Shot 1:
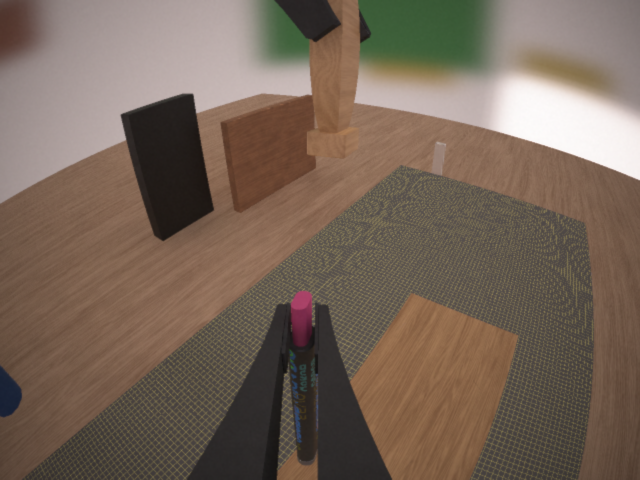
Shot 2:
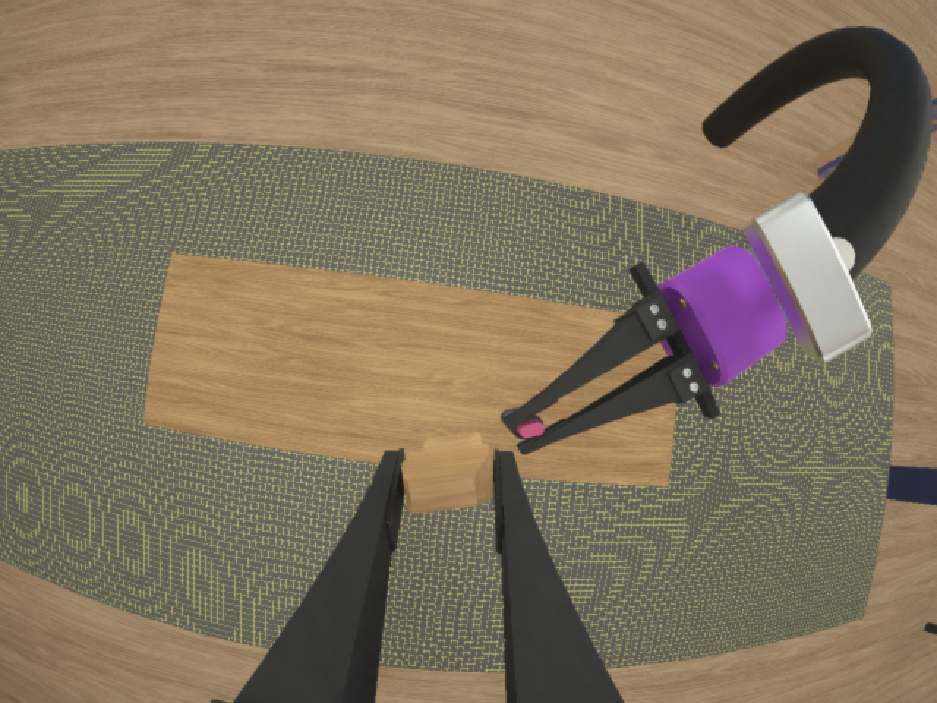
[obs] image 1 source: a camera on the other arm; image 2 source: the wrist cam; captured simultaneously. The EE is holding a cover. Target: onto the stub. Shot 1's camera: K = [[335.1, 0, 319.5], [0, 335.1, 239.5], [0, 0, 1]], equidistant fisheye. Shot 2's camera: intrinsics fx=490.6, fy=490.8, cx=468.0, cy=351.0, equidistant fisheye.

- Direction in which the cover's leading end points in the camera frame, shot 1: [-0.02, 0.89, 0.46]
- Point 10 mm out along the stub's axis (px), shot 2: [534, 432]
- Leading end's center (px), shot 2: [455, 454]
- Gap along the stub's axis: 46 mm
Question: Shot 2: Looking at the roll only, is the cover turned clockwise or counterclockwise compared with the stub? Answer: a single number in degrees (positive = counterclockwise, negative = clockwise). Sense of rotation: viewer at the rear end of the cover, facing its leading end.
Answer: -6.2
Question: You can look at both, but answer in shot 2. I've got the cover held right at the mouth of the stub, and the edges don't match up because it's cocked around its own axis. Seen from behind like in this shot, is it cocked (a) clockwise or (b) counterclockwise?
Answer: a
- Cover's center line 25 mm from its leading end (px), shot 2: [452, 464]
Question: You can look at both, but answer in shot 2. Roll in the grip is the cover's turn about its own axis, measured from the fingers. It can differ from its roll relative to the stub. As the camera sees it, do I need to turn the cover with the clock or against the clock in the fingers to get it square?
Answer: with
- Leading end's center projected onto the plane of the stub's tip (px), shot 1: [331, 255]
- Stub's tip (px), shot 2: [532, 430]
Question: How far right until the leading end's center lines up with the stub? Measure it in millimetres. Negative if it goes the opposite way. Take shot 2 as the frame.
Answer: 34
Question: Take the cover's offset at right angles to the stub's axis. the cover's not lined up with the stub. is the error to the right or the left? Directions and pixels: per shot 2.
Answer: to the left
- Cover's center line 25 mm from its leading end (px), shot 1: [335, 87]
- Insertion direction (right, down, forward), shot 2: [0.01, 0.08, 1.00]
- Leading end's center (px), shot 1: [333, 151]
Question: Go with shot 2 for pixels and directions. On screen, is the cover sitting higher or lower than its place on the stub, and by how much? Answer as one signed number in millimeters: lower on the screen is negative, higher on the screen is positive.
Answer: -5 mm
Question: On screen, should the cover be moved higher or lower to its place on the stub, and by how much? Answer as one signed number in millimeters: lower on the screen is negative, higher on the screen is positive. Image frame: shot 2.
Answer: +5 mm
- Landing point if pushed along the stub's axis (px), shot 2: [459, 441]
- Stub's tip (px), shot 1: [301, 299]
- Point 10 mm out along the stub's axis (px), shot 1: [300, 277]
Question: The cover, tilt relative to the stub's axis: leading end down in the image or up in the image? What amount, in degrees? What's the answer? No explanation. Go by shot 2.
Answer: 0.6 deg down
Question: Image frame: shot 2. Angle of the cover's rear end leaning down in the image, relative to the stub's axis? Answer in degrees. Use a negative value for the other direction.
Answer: -0.6
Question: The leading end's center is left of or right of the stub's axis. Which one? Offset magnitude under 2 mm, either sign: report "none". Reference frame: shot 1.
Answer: Right
